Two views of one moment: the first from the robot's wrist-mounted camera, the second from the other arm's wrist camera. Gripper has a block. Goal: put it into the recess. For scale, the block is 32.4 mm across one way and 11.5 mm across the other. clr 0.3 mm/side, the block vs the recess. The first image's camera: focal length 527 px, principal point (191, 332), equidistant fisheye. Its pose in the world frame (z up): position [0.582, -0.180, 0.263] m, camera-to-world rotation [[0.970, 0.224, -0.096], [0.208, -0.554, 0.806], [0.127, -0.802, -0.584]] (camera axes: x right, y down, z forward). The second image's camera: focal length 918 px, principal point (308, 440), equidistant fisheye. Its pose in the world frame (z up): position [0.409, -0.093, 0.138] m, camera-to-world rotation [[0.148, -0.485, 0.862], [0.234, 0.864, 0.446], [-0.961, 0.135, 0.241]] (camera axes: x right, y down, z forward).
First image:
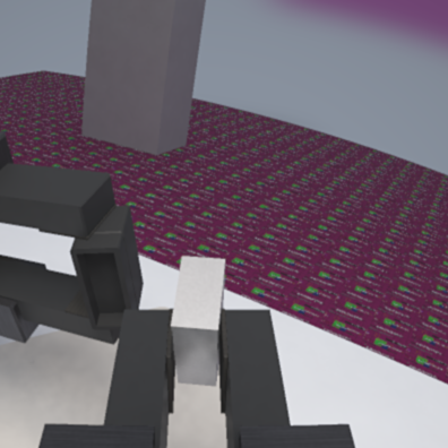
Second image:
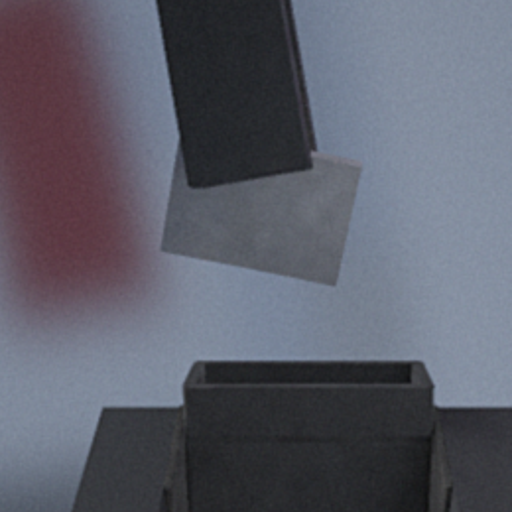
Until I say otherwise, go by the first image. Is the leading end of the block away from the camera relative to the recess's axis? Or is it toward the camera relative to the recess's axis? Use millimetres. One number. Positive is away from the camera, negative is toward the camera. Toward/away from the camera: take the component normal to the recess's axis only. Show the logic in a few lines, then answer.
The first image: leading end at (204, 292), recess at (104, 292)
The second image: leading end at (251, 262), recess at (308, 372)
Let g be the gap along the axis, d the offset away from the first image's camera, and s the offset to the right in the first image
s ≈ 30.5 mm
In the first image it looks -7.0 mm out along the axis: 0.71 g + 0.7 d - 0.09 s = -7.0
In the second image it looks 20.5 mm out along the axis: 0.97 g - 0.06 d + 0.25 s = 20.5
Solving: g = 12.1 mm, d = -18.4 mm
Final answer: -18.4
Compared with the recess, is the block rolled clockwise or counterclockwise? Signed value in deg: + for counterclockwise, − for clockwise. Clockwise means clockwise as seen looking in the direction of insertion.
-3
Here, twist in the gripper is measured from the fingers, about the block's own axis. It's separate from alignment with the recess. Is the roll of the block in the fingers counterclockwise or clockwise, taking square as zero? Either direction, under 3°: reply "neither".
neither
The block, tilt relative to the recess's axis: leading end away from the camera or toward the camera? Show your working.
Leading end at (204, 292)
20 mm back along its center line: (196, 352)
If it were straight, that would be at (201, 344)
The difference has a component of 10.2 px away from the camera
At about 2.46 px/mm, that's 10.2 / 2.46 = 4.1 mm
Its tail end leans asin(4.1 / 20) = 12° that way, so its leading end points toward the camera
Final answer: toward
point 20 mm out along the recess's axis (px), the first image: (93, 337)
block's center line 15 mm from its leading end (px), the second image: (266, 183)
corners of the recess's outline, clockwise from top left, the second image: (204, 363), (412, 363), (421, 383), (195, 383)
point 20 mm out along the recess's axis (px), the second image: (308, 241)
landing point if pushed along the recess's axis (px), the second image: (252, 326)
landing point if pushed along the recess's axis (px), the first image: (205, 265)
